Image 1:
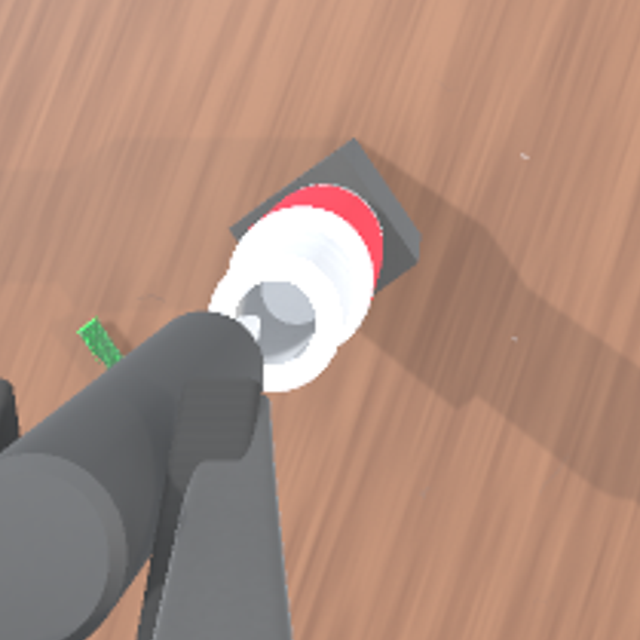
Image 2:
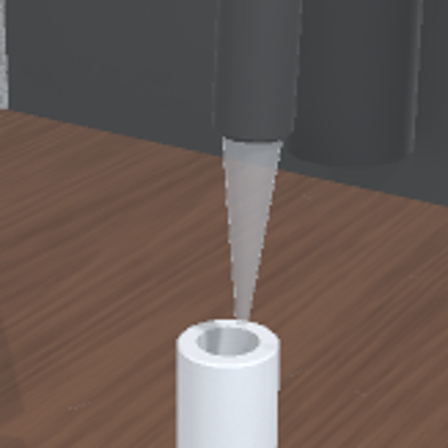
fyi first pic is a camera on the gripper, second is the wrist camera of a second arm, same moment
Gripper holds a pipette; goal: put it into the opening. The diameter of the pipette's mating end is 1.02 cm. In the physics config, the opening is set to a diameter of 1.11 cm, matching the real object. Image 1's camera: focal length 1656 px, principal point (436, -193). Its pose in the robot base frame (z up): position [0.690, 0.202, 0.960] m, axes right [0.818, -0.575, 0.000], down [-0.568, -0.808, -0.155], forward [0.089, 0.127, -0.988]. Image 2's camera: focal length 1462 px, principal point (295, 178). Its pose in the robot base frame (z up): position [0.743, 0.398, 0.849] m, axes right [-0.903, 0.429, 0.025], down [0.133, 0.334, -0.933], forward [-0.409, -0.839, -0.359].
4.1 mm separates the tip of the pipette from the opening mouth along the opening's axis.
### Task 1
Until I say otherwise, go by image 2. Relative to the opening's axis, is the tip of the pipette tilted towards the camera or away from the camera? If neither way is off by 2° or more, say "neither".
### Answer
neither
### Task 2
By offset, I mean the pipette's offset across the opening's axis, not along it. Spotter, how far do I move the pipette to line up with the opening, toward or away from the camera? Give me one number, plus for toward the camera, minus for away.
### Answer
-1.0 mm
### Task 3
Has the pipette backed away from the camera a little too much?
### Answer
No
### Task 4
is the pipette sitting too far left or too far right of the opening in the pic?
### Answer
too far right
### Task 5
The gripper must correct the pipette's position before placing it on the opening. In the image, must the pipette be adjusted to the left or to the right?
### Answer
To the left
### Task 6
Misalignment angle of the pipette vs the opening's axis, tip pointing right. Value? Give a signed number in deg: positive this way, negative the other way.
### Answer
-2
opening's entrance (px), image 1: (274, 322)
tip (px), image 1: (252, 323)
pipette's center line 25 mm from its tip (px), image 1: (221, 356)
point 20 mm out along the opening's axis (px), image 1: (259, 347)
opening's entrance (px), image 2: (228, 341)
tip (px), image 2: (241, 323)
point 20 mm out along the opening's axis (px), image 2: (229, 237)
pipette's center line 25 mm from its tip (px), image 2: (249, 190)
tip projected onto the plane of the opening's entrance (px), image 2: (241, 343)
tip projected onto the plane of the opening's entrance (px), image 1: (256, 318)
